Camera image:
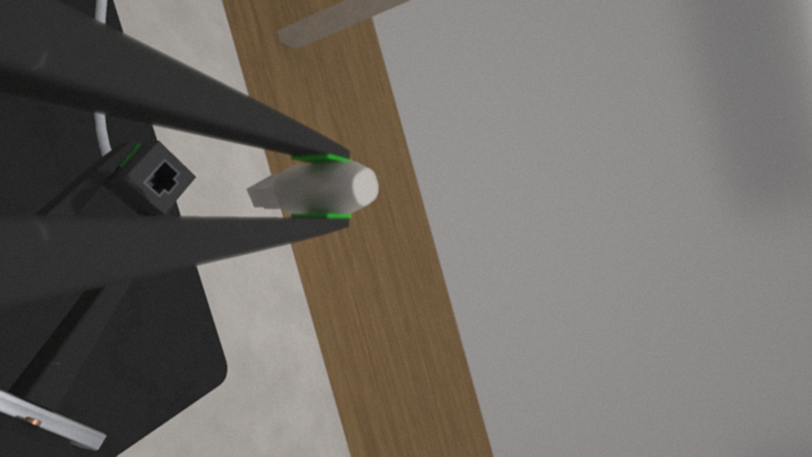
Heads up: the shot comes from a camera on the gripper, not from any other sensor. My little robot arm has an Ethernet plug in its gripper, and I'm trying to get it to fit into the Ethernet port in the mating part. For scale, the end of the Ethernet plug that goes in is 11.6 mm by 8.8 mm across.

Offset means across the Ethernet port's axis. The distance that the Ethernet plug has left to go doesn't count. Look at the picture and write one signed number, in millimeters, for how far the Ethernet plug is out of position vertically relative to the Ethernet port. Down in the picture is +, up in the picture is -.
+6.6 mm

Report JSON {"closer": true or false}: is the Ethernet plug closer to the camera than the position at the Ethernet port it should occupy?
{"closer": true}

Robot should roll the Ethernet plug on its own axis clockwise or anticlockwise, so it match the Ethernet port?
anticlockwise
